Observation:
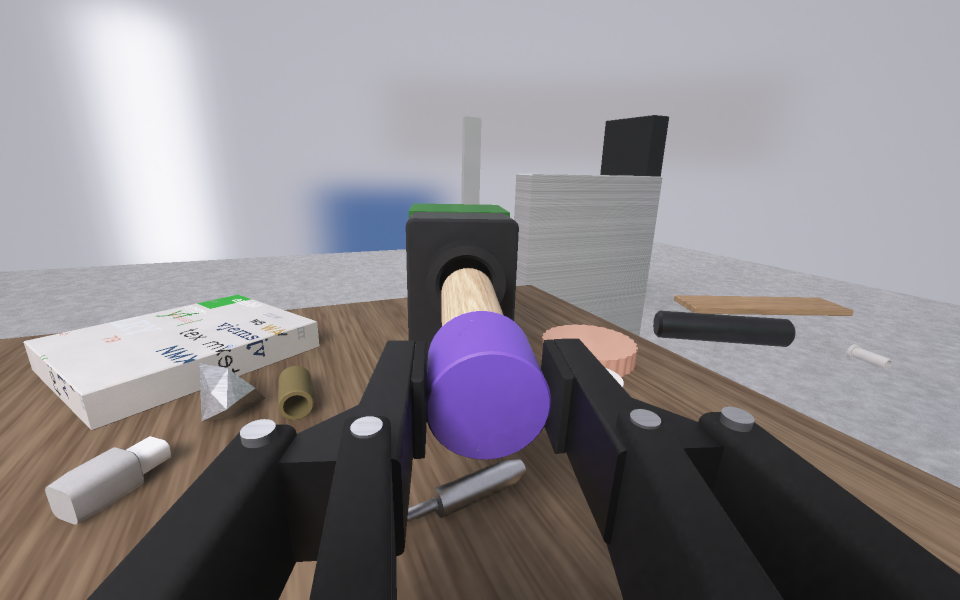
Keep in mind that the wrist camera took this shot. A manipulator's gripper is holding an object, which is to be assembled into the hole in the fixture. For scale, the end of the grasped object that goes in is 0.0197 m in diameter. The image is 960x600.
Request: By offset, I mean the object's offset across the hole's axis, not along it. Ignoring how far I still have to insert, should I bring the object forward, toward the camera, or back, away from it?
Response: I should bring it forward.
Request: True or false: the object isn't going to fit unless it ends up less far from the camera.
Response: True
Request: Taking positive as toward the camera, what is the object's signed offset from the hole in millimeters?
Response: -1 mm
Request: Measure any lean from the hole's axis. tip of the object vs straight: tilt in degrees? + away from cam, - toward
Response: -3°
